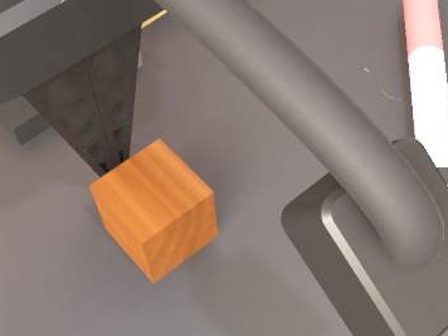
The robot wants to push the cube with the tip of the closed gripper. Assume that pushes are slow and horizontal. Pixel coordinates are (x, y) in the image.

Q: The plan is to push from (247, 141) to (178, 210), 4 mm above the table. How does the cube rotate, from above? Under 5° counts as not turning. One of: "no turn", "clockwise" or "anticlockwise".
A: no turn
